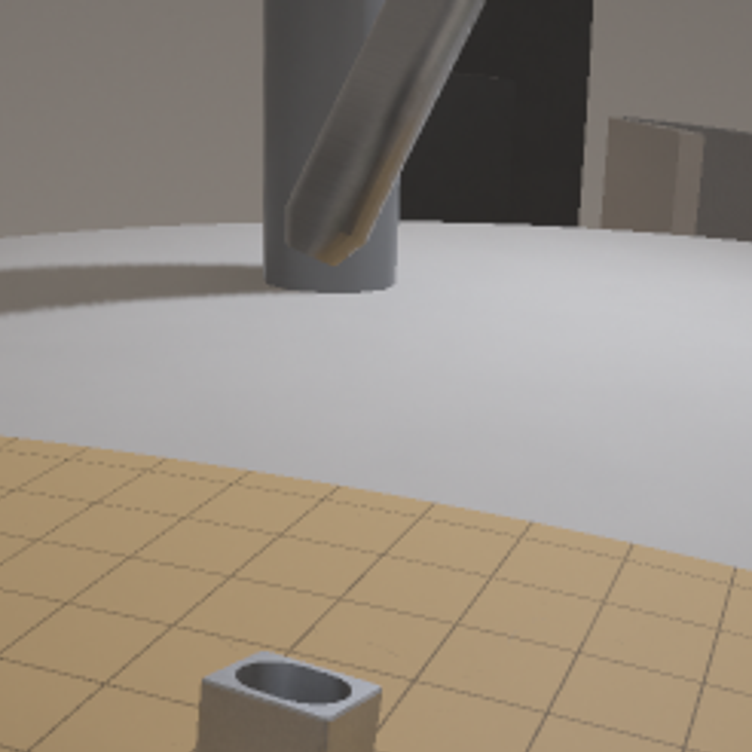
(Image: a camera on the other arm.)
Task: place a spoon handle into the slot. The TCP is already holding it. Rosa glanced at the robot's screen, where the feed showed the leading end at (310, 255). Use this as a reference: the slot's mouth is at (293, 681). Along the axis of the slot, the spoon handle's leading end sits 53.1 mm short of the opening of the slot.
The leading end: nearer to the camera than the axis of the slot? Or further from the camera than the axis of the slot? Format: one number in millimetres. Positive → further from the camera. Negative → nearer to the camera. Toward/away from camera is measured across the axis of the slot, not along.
-1.9

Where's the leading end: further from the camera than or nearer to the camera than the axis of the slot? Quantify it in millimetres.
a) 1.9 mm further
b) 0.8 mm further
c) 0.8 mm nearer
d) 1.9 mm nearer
d

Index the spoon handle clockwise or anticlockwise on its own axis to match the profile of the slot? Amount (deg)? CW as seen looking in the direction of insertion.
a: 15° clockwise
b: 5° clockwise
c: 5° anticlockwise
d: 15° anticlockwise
d

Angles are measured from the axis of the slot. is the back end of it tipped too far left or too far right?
right

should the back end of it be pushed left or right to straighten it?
left

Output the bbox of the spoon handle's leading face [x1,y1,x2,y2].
[286, 245, 334, 266]

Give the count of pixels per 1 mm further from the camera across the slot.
2.8

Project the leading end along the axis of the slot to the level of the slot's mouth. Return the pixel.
(266, 684)

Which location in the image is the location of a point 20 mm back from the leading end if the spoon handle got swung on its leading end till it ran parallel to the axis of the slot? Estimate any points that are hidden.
(328, 87)
